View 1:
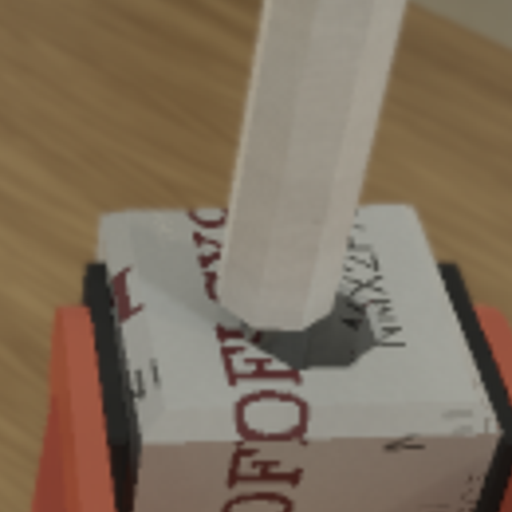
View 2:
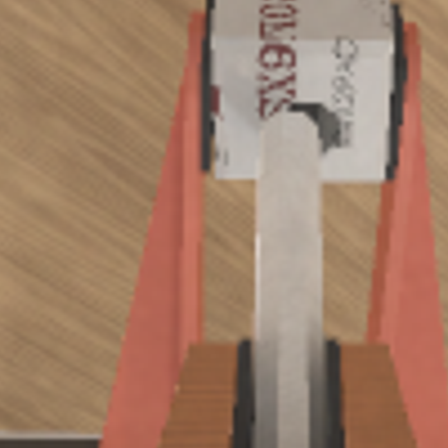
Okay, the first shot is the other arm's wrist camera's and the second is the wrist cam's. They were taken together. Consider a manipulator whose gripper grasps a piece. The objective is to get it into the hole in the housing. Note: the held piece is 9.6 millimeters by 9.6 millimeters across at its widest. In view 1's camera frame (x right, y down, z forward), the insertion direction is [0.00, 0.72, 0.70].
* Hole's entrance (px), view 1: (309, 320)
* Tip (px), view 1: (273, 294)
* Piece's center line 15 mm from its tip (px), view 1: (301, 155)
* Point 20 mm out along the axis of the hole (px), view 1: (350, 134)
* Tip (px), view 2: (289, 133)
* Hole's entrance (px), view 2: (308, 131)
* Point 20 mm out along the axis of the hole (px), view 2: (308, 206)
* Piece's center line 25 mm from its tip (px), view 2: (288, 229)
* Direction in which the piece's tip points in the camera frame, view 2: [-0.07, -0.63, 0.78]
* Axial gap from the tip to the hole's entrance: 2 mm
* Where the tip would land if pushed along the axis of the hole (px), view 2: (289, 125)
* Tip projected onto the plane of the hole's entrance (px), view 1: (269, 311)
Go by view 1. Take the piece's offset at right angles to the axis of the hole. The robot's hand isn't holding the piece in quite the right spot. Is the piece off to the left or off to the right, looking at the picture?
It's off to the left.
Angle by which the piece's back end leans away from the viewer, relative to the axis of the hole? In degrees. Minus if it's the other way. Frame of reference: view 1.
0.1
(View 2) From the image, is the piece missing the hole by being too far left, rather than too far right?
Yes
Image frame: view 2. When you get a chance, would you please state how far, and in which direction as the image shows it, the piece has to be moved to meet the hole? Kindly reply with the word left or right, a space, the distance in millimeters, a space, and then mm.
right 3 mm
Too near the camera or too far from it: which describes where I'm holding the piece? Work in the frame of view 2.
Too near the camera.
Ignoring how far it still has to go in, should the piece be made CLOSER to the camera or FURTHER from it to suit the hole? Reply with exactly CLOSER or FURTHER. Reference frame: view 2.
FURTHER
